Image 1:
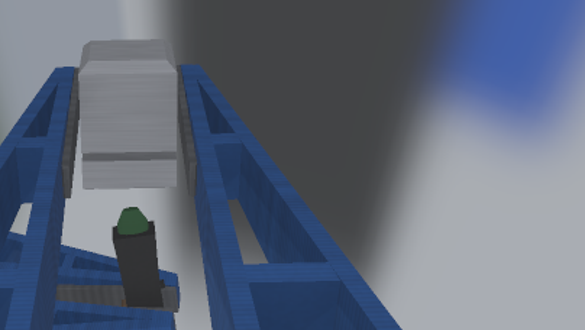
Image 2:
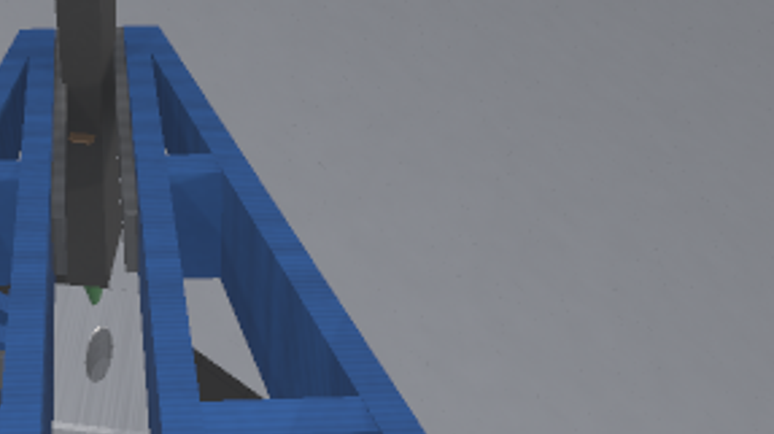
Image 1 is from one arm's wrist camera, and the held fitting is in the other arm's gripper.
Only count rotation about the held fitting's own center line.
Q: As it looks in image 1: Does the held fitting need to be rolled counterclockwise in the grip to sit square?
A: No
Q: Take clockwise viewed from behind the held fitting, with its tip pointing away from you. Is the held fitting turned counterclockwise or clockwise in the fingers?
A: Clockwise
